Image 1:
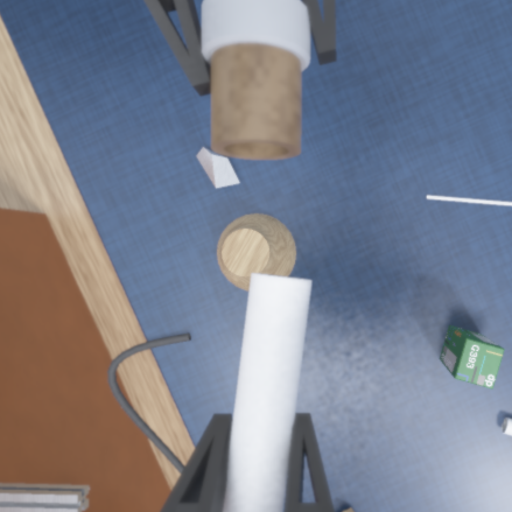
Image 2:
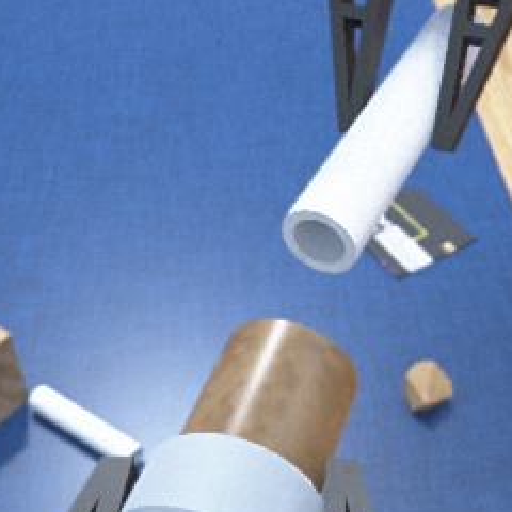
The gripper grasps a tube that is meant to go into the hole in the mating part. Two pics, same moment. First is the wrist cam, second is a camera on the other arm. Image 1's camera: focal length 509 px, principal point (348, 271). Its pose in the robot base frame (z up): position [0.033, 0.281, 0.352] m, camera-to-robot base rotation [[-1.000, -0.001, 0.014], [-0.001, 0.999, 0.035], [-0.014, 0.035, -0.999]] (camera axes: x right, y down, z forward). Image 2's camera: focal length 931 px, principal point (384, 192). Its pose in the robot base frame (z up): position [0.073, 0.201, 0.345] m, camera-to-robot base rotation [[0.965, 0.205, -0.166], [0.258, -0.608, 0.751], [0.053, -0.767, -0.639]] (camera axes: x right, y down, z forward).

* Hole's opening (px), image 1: (256, 150)
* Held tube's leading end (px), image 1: (281, 276)
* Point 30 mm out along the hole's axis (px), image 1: (256, 324)
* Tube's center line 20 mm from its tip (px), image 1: (267, 389)
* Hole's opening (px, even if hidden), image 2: (291, 367)
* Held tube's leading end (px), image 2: (318, 241)
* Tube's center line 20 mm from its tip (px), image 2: (378, 152)
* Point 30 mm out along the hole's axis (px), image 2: (366, 193)
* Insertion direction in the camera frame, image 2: [-0.26, 0.63, -0.73]
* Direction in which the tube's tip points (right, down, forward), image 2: [-0.38, 0.60, -0.70]
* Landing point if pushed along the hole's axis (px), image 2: (258, 372)
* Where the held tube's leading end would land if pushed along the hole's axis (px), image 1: (282, 153)
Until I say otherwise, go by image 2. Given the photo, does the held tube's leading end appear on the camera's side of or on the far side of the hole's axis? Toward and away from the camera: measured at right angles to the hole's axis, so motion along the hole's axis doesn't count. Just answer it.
Far side
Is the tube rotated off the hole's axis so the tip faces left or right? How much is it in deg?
7° left
